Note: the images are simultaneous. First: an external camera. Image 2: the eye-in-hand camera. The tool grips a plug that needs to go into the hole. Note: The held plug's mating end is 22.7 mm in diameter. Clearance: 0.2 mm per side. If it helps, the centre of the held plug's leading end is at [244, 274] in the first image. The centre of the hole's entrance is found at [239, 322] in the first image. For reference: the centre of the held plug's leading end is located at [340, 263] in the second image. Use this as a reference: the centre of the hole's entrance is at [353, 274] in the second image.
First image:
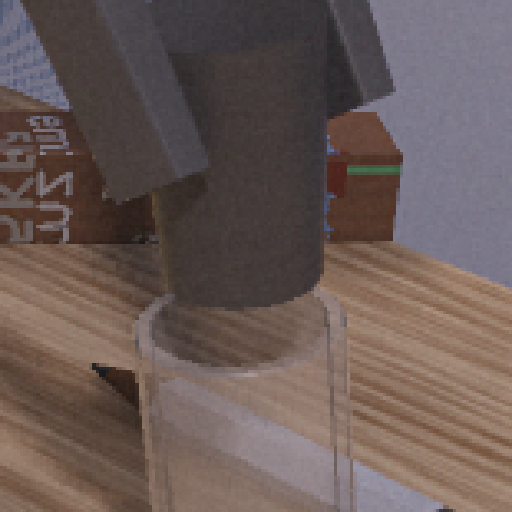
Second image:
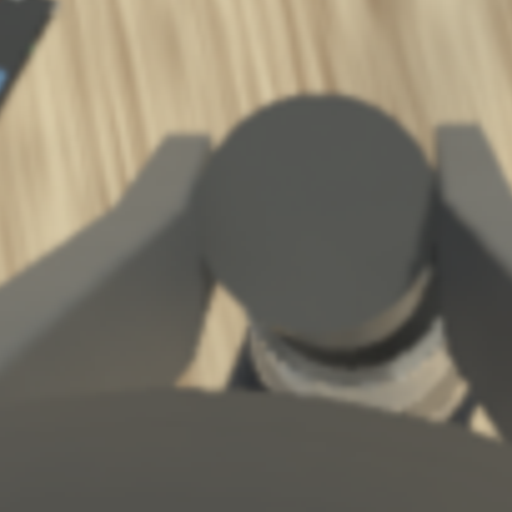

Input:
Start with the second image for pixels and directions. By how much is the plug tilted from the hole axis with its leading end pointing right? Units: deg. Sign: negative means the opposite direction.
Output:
+1

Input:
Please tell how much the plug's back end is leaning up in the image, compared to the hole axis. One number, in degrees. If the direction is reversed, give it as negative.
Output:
-1
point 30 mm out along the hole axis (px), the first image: [221, 100]
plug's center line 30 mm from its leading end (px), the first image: [228, 44]
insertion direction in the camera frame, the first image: [0.07, 0.78, 0.62]
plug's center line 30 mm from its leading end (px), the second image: [320, 217]
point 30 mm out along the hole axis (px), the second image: [341, 225]
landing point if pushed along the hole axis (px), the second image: [342, 272]
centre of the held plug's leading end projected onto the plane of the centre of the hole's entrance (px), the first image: [248, 319]

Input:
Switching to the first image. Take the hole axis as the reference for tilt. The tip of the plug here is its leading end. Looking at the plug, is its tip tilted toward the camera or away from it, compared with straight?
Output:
toward

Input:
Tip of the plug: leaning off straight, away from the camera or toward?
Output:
Toward
